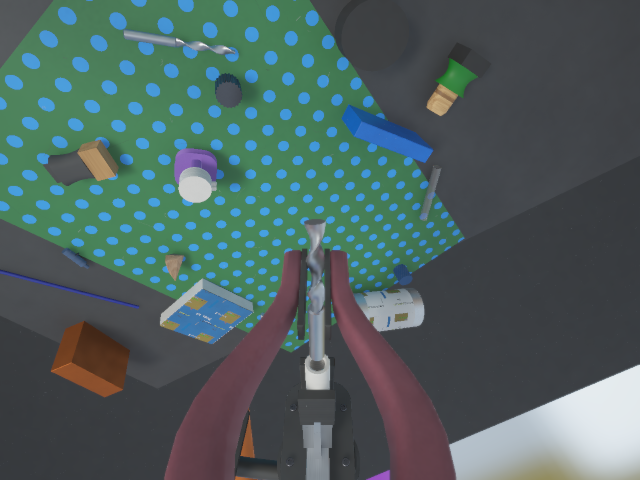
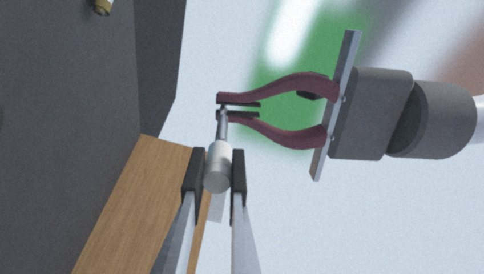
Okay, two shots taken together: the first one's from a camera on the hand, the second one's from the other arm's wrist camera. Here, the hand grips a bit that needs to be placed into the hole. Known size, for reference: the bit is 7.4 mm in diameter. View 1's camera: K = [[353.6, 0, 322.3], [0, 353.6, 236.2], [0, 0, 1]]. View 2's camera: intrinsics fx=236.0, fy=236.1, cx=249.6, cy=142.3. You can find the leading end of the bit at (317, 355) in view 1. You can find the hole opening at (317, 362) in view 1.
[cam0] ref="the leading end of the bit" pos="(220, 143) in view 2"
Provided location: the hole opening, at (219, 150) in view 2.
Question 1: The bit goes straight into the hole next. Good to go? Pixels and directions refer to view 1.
Yes. It's lined up and straight, so slide it straight in.
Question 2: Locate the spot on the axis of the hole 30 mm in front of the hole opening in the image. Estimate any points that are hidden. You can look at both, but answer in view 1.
(316, 327)
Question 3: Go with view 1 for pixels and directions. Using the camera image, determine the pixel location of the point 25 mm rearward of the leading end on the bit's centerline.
(316, 324)
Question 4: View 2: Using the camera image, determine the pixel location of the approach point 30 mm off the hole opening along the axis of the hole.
(222, 127)
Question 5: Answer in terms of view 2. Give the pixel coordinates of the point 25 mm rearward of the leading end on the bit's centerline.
(222, 125)
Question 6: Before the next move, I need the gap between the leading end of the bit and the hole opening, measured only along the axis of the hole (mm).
7 mm
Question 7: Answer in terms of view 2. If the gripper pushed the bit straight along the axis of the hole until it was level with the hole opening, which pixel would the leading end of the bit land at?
(220, 150)
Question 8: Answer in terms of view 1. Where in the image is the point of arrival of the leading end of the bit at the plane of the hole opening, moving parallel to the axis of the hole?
(317, 363)
